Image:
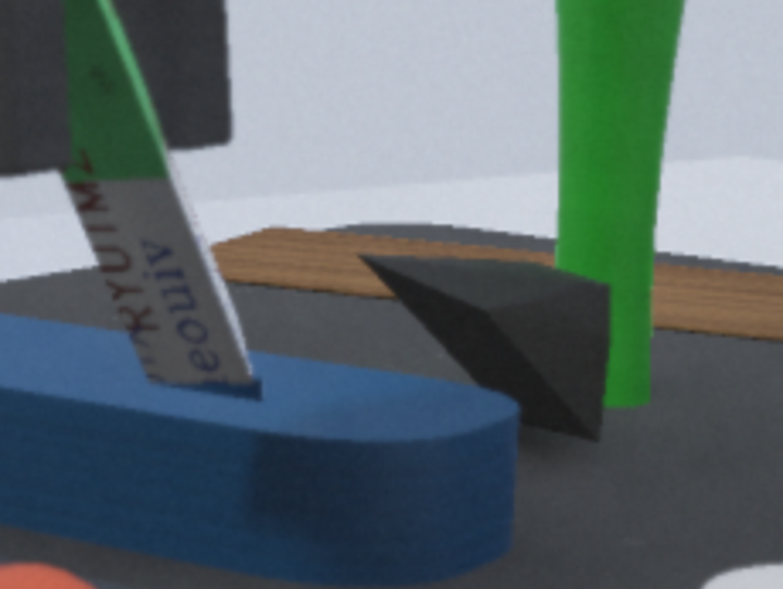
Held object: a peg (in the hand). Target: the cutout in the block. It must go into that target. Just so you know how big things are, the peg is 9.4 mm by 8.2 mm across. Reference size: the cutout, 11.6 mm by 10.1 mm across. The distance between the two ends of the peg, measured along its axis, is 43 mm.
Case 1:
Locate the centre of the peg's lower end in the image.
(213, 360)
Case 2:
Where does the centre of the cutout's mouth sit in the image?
(224, 387)
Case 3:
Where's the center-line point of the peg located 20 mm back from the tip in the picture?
(131, 161)
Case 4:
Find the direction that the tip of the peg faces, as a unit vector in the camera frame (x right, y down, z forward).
[0.35, 0.79, 0.50]
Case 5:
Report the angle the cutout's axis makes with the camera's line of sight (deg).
79
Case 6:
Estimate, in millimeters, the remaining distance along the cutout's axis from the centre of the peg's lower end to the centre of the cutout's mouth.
7 mm
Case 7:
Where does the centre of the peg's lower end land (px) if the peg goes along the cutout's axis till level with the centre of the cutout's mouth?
(209, 444)
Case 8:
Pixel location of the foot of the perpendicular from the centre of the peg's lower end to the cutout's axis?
(228, 311)
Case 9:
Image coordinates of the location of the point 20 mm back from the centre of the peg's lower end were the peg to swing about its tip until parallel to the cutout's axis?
(224, 109)
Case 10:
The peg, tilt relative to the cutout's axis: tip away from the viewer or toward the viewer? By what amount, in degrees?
28° away
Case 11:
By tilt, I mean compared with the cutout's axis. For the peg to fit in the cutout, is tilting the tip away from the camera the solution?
No
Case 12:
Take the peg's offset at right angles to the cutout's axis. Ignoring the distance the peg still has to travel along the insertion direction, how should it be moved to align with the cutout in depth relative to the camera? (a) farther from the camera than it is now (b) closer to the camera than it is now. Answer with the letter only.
a
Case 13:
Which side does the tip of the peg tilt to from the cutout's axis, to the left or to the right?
right
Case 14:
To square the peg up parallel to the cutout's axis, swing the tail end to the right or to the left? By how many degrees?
20° right
